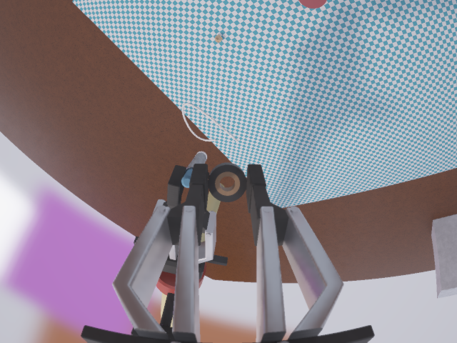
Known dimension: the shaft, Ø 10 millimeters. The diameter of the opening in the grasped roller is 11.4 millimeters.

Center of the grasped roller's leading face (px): [227, 180]
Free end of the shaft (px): [187, 182]
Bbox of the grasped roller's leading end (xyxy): [208, 162, 245, 198]
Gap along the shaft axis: 2 mm
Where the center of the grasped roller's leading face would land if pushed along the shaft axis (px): [227, 180]
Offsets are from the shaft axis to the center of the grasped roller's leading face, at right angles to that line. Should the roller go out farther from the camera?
Yes
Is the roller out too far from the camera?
No
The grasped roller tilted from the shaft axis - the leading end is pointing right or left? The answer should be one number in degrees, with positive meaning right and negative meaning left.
-1.3
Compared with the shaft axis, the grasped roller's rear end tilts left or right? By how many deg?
Right, 1.3°
